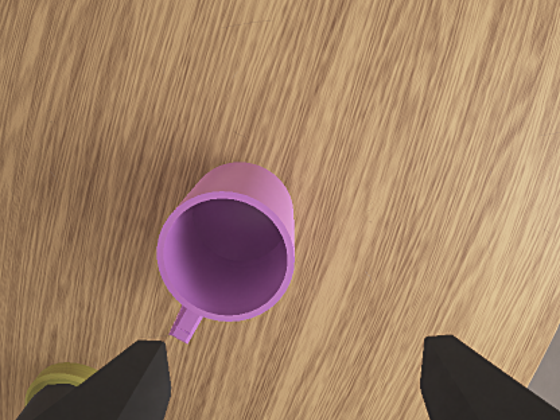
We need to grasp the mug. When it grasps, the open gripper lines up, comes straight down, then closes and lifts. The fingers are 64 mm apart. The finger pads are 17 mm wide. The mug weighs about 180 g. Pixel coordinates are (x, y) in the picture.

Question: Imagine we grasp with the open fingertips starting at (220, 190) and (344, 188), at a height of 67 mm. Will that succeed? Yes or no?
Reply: No
